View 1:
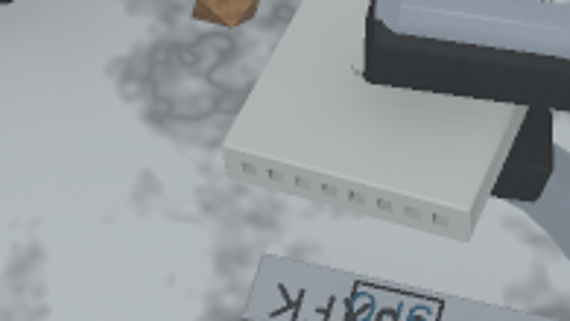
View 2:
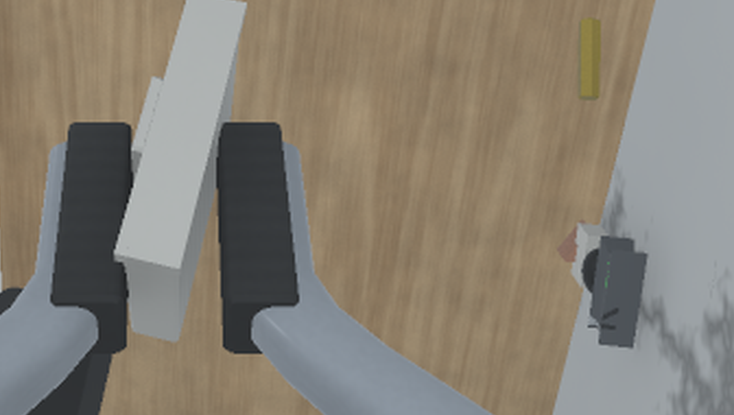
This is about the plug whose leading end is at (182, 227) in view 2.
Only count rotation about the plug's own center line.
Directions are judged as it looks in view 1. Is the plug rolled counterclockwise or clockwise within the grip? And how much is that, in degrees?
14 deg counterclockwise
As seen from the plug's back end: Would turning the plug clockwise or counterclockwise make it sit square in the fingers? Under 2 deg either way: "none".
Counterclockwise
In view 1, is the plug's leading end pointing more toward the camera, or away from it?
Toward
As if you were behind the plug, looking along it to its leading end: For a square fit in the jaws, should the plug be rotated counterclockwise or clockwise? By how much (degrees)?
14 deg counterclockwise
